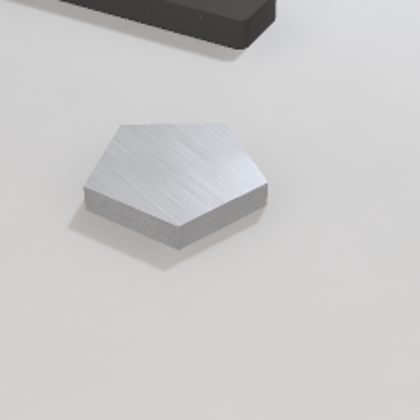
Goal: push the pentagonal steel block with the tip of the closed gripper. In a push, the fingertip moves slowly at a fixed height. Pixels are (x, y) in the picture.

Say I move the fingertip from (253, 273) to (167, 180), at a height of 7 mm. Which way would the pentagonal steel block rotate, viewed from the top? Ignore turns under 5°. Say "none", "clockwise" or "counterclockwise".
clockwise
